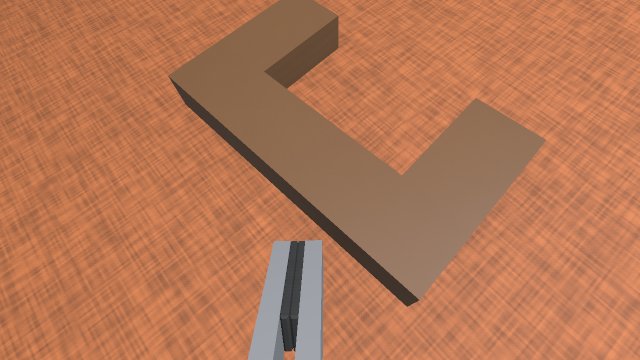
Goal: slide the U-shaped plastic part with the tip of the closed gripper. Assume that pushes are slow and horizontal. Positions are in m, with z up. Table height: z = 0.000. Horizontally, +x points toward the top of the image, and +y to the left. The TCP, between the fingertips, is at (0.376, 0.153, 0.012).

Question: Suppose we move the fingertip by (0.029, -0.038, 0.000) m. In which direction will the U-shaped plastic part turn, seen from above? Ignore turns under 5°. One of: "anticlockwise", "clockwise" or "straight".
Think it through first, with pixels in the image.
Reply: The push goes from (299, 256) to (412, 169).
In the image, it goes mostly right.
The center of mass is at (328, 130).
The push's line passes below the center of mass.
Pushing right, below the center of mass, turns it counterclockwise.
Answer: anticlockwise
